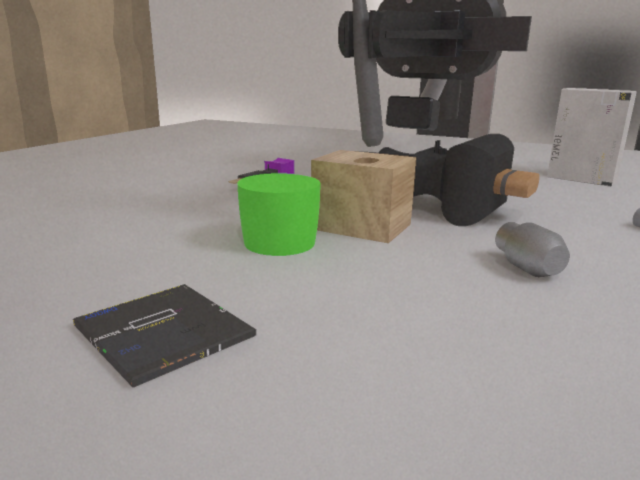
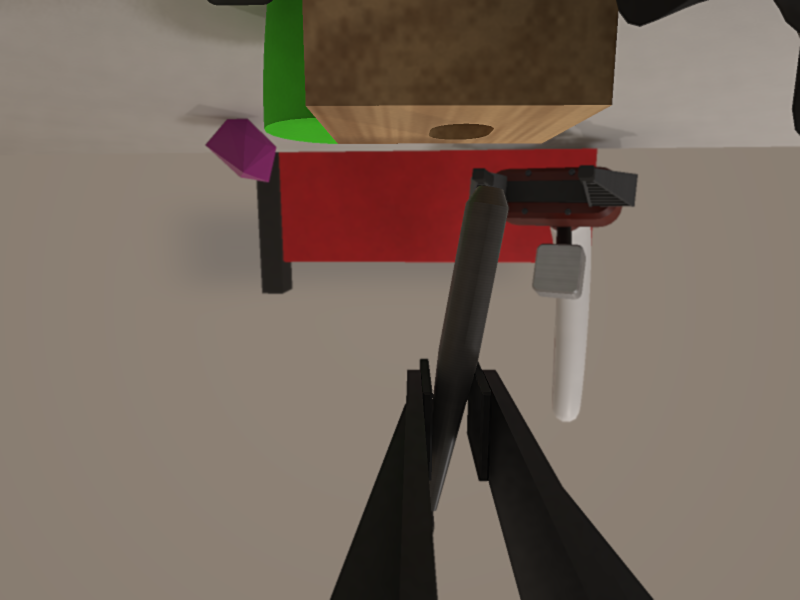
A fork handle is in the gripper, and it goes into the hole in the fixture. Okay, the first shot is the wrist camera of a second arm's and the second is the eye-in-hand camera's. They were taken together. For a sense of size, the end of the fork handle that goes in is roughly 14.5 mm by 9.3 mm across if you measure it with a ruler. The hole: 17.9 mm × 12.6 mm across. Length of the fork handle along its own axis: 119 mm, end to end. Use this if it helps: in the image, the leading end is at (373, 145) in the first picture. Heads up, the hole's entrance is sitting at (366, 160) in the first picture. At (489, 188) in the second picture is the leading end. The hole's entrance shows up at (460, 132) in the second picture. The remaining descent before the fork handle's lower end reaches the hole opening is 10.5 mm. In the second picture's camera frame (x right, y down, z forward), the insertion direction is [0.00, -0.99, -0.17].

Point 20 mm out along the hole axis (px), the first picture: (368, 123)
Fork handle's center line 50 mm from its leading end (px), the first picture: (363, 44)
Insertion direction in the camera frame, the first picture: [-0.01, 0.94, 0.34]
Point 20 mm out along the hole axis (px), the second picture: (458, 230)
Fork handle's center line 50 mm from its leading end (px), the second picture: (450, 391)
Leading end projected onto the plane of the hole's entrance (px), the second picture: (491, 141)
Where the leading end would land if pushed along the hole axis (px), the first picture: (372, 165)
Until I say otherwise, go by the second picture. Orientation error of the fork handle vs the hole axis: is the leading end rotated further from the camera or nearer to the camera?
Further
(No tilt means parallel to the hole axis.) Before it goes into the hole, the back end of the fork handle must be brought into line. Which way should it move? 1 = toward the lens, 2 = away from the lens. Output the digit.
2
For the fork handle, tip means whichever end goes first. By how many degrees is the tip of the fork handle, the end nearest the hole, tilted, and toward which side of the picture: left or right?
9° to the right
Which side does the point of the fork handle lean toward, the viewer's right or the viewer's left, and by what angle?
The viewer's right, 9°
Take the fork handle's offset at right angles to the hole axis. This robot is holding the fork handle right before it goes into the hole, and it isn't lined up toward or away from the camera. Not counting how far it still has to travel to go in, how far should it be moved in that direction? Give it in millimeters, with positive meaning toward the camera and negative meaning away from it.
+13.0 mm
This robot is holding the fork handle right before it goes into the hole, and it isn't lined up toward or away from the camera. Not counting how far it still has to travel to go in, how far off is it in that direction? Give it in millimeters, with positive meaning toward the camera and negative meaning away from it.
-13.0 mm
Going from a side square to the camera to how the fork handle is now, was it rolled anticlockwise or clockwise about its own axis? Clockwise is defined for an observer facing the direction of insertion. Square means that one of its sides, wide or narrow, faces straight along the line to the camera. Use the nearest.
Clockwise
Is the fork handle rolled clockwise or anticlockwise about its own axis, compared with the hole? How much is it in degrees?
Anticlockwise, 1 degree
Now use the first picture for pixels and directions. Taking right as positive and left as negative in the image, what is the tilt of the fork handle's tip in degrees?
9°
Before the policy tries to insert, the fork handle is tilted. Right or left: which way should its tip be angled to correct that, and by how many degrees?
Left, 9 degrees
